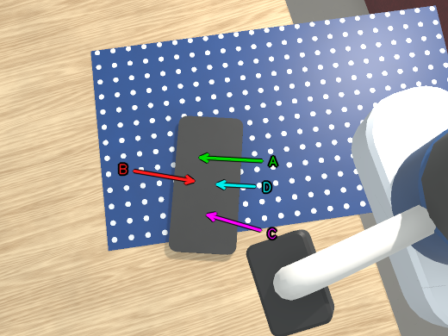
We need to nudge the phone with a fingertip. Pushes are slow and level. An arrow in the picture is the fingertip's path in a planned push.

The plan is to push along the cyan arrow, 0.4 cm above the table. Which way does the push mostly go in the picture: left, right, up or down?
left

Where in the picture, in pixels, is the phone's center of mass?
[207, 183]

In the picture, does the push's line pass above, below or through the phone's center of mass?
Through it

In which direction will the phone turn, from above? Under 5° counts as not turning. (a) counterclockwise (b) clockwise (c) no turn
c
